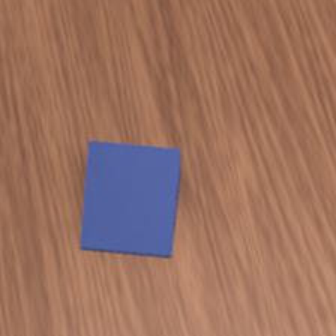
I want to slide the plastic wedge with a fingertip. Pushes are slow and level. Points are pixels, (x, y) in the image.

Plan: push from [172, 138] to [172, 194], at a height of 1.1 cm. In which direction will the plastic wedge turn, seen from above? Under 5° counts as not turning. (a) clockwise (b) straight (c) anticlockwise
a
